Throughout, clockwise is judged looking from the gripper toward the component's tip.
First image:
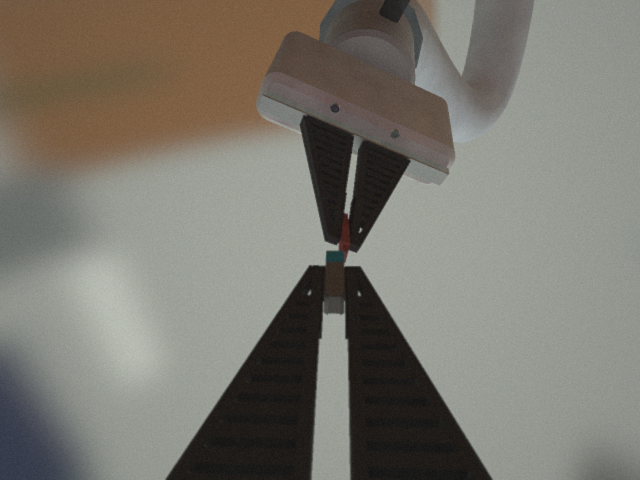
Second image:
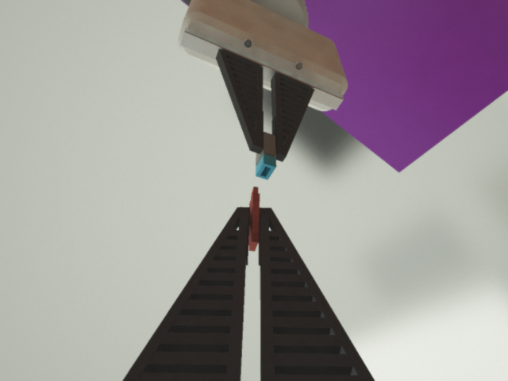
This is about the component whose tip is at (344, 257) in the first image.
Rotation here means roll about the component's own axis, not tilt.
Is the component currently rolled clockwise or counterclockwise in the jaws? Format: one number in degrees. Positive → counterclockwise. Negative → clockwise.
-11.3
